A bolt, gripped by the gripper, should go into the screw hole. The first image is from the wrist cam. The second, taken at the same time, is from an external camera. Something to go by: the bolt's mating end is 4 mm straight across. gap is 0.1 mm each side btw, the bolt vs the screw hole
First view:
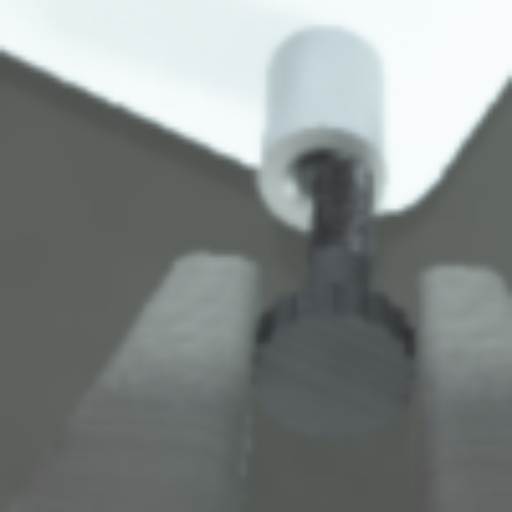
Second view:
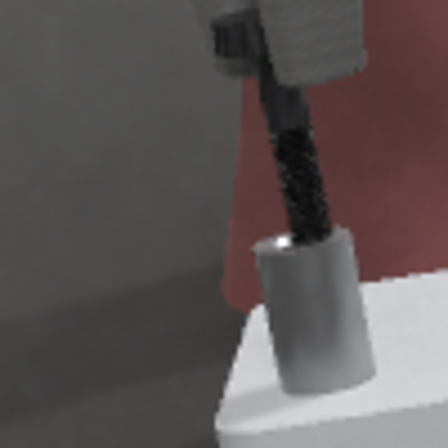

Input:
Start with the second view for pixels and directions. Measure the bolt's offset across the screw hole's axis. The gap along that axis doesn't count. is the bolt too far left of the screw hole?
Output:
no

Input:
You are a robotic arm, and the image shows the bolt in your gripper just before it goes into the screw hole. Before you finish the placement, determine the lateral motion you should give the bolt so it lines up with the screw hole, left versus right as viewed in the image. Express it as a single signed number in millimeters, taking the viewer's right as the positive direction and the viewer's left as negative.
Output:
-1 mm

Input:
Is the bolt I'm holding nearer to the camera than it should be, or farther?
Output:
It's nearer than it should be.

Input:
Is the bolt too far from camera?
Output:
No
